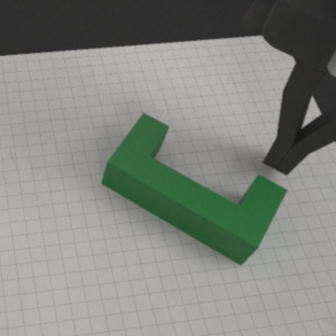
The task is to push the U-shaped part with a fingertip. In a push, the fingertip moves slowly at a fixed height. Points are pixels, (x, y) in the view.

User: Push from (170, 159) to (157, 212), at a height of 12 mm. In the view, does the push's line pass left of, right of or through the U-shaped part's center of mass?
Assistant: Left of it

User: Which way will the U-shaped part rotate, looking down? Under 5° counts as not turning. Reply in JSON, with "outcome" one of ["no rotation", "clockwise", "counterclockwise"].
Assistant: {"outcome": "counterclockwise"}
